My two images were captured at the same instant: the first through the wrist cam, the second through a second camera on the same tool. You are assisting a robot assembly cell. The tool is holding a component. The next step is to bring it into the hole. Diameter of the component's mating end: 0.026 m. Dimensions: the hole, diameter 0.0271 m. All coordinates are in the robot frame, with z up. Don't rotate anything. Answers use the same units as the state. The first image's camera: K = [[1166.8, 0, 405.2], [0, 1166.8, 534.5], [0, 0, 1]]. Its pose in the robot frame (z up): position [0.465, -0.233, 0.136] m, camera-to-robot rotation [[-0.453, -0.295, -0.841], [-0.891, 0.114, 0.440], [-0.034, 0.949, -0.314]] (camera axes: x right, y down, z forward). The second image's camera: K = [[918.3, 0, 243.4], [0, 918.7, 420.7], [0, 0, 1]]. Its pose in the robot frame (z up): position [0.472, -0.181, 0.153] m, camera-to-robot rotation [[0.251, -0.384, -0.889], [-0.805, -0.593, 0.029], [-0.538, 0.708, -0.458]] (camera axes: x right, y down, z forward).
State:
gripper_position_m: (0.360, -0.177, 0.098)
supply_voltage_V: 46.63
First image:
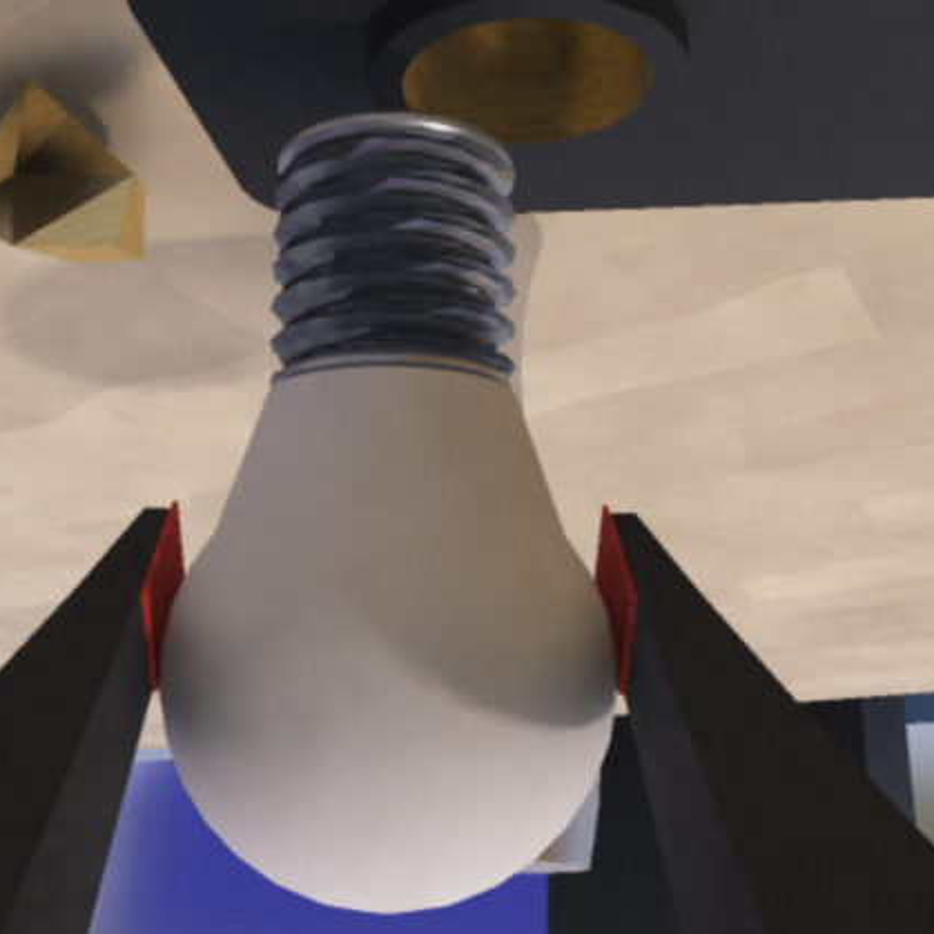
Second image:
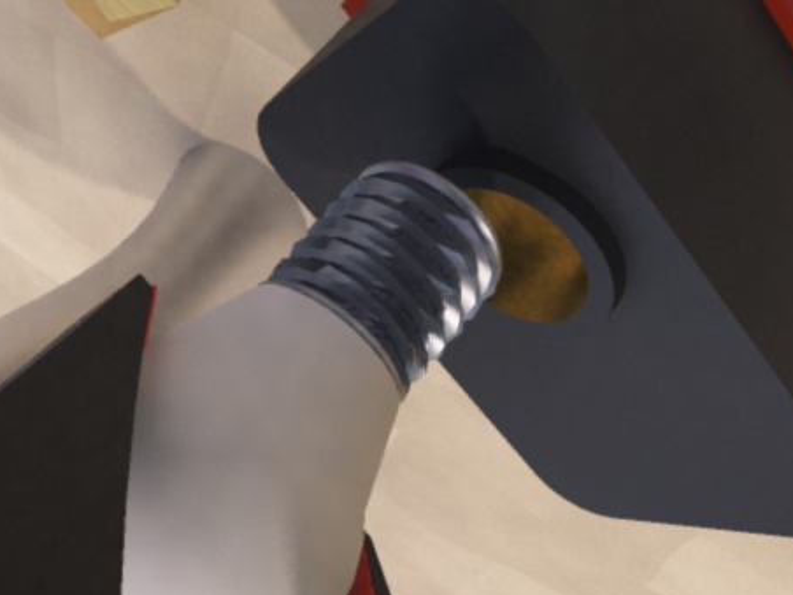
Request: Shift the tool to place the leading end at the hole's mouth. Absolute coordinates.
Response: (0.354, -0.190, 0.088)
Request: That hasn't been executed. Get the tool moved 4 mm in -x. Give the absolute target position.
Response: (0.356, -0.177, 0.098)
